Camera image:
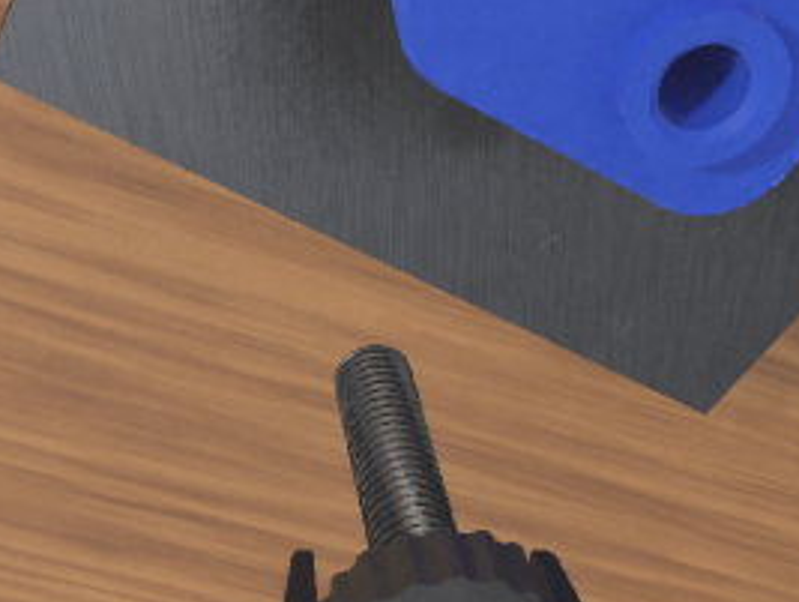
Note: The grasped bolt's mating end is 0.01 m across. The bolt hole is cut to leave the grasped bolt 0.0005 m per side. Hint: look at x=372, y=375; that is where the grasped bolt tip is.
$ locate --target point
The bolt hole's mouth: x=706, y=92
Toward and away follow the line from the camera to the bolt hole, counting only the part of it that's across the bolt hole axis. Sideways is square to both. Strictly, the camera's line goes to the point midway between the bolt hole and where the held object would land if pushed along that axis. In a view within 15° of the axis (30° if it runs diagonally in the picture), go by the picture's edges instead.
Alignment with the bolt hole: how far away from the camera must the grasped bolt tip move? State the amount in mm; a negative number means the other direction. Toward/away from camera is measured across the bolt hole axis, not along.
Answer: -11

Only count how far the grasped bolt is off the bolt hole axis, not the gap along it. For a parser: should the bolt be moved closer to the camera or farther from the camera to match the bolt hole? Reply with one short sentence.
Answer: It should be moved closer to the camera.

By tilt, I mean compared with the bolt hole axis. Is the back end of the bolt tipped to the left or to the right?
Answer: right

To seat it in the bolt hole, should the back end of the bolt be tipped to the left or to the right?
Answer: left

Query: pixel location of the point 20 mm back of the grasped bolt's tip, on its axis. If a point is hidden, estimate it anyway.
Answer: x=397, y=478

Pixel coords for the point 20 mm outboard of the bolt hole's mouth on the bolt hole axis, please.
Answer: x=753, y=172

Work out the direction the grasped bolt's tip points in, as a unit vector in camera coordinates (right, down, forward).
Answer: [-0.08, -0.65, 0.75]

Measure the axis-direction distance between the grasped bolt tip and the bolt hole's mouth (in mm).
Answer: 18

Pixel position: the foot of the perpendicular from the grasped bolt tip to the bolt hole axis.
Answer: x=748, y=162

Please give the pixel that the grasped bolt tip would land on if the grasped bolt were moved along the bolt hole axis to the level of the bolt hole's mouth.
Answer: x=362, y=297
